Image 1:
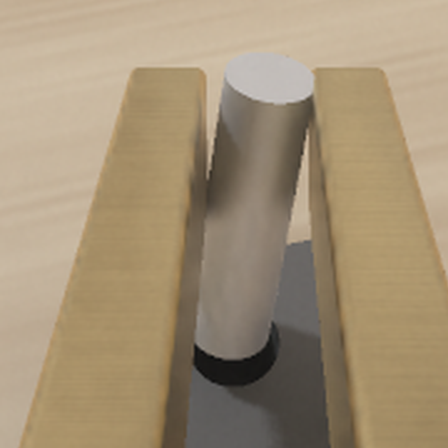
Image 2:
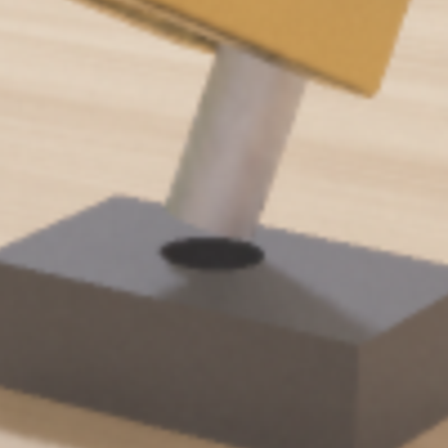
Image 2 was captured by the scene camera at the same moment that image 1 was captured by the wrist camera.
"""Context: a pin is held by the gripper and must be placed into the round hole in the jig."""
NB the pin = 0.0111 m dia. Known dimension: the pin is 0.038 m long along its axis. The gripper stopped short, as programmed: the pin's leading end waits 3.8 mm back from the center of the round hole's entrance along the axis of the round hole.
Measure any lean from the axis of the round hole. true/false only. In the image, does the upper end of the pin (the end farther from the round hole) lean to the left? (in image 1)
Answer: false
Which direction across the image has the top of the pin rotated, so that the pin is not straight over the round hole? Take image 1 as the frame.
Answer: Right
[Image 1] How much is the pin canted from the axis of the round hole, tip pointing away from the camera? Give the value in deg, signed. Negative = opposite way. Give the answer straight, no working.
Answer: -15
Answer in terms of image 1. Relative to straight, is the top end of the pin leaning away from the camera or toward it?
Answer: It leans 15 degrees away from the camera.
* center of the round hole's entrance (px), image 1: (233, 342)
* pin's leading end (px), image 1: (228, 326)
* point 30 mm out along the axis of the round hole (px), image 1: (230, 204)
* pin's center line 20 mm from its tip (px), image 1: (249, 202)
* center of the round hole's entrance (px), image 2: (212, 253)
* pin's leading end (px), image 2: (209, 221)
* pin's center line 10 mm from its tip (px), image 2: (236, 140)
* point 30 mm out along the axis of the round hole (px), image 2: (219, 2)
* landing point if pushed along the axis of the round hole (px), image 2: (208, 252)
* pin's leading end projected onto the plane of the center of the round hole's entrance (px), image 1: (228, 341)
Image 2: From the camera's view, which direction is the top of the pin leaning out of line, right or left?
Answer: Right
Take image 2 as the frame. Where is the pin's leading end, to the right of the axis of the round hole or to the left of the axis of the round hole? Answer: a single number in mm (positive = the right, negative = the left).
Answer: 0
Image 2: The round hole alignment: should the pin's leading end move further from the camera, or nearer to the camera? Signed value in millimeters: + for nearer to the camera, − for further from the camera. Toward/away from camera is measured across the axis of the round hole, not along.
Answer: 0
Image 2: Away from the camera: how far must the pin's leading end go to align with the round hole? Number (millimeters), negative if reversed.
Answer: 0
